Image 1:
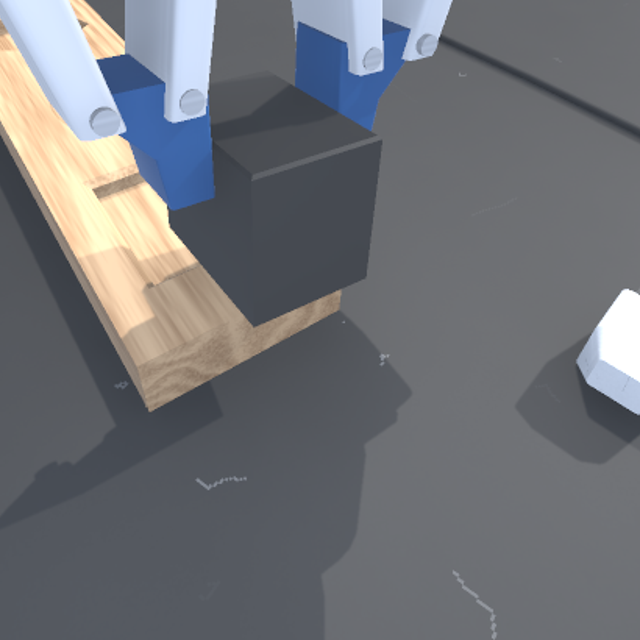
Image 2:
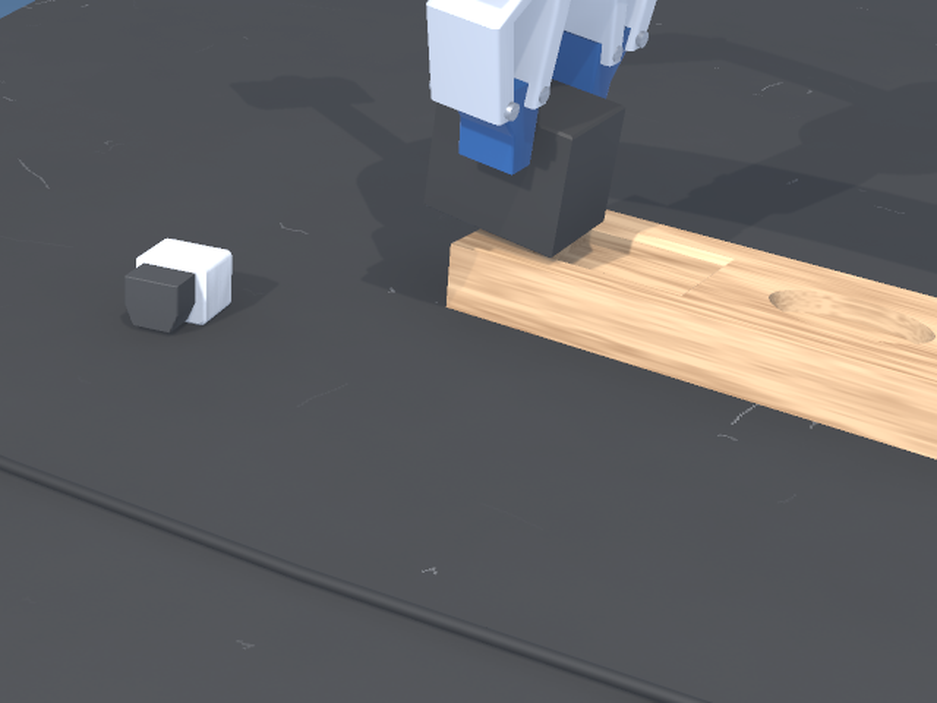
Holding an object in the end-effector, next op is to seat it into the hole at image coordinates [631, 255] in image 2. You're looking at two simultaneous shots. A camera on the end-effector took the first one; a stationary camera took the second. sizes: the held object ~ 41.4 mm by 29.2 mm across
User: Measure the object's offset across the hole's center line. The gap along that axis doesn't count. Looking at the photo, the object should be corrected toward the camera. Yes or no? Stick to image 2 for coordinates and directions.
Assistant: Yes
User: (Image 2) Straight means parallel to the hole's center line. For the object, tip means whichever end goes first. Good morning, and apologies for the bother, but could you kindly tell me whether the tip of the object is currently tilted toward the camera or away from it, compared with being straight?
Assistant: Away
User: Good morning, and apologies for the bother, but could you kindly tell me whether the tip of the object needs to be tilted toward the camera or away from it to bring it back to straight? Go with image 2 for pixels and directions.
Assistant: Toward
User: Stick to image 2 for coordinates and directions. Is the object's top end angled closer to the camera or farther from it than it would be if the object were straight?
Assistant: It's angled closer to the camera.
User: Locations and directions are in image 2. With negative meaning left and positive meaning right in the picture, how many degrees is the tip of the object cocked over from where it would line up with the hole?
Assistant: -4°
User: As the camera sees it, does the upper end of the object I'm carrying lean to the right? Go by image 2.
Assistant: Yes
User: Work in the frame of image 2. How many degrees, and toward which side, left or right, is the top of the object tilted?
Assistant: 4 degrees, right
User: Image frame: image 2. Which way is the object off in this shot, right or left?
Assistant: It's off to the left.
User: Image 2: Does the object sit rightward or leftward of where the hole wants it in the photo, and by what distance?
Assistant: Leftward, 33.3 mm
